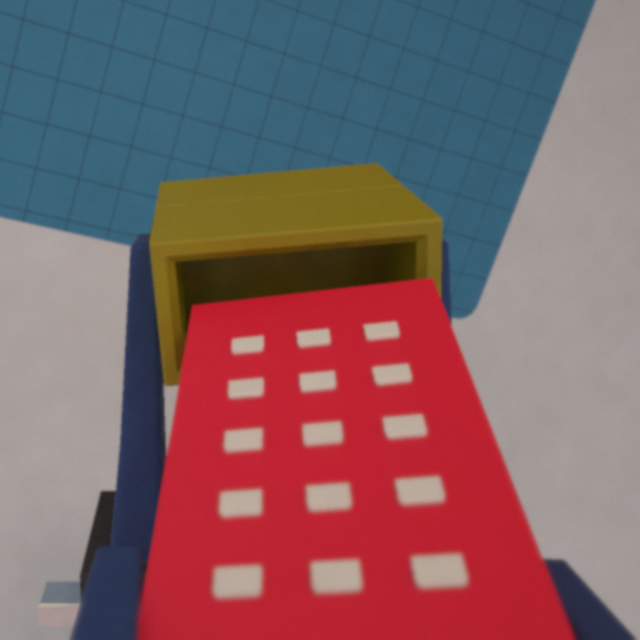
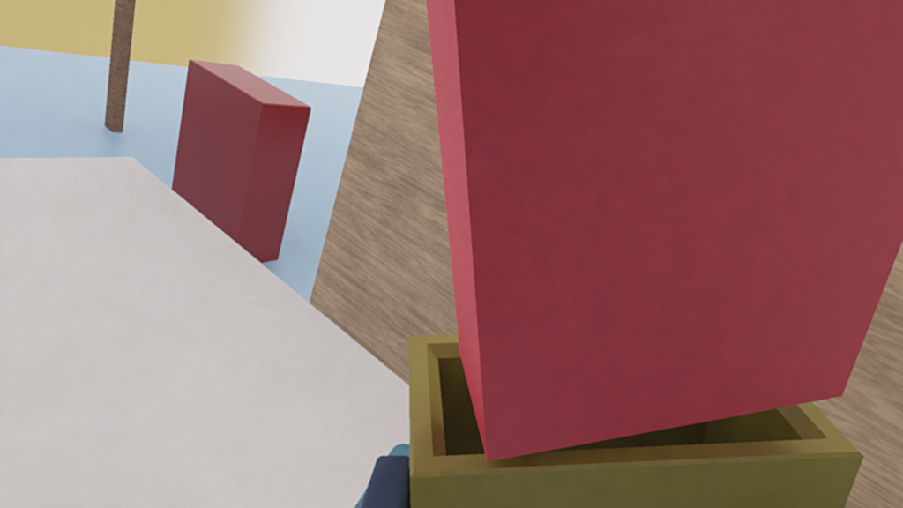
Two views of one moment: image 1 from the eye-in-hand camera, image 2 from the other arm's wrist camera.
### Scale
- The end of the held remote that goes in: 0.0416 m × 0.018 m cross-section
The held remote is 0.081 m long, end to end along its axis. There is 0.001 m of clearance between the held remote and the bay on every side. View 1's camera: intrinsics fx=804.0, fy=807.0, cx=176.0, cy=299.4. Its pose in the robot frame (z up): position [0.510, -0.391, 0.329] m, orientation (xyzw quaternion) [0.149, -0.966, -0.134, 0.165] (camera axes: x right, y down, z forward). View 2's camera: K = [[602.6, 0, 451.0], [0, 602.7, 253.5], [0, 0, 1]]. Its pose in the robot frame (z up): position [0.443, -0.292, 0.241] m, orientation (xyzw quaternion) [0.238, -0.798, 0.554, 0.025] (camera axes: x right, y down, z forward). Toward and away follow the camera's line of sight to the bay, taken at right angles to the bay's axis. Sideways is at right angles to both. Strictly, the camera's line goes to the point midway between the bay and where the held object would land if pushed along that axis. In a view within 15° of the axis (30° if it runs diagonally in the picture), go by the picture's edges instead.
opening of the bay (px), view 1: (298, 306)
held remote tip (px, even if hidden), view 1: (314, 333)
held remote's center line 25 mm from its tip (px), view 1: (322, 416)
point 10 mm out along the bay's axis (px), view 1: (305, 326)
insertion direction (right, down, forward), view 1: [0.02, -0.34, 0.94]
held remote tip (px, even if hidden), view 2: (635, 378)
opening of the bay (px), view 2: (604, 385)
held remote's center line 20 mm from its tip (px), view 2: (652, 243)
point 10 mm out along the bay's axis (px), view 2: (613, 321)
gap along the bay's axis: 3.9 mm
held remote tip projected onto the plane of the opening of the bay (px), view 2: (631, 403)
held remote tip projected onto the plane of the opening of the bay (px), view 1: (311, 325)
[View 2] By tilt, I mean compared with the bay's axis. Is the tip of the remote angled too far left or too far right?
Too far right
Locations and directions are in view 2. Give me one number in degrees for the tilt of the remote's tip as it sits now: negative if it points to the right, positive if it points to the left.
-1.8°
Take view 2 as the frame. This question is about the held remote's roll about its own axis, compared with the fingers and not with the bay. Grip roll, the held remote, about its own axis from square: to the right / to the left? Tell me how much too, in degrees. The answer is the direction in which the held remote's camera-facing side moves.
right, 12.5°
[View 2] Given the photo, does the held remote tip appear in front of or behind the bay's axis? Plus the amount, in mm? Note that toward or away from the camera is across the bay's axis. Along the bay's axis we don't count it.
in front, 2.6 mm
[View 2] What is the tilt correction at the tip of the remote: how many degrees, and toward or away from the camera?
9.7° toward the camera
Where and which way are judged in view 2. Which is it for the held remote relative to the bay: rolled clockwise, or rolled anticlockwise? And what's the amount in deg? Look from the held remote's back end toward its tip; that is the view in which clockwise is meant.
anticlockwise, 4.7°
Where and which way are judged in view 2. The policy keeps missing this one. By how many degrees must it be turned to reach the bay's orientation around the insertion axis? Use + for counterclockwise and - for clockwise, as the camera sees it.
-4.7°
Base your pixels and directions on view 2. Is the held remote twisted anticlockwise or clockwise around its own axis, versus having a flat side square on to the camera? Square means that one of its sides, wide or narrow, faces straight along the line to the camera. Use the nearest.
anticlockwise
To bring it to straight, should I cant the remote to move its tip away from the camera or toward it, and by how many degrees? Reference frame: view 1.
Tip away from the camera, 6.3°
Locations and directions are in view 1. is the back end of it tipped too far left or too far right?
left
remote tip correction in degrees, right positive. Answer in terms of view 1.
-7.5
